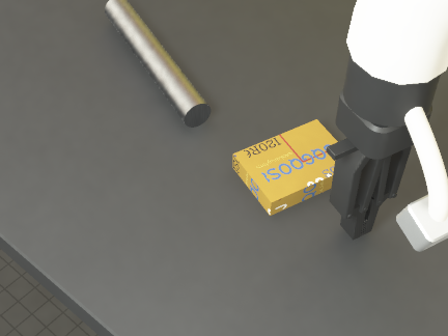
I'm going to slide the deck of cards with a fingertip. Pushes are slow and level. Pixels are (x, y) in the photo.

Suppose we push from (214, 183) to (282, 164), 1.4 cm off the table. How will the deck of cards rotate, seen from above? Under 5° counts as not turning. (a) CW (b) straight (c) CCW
b
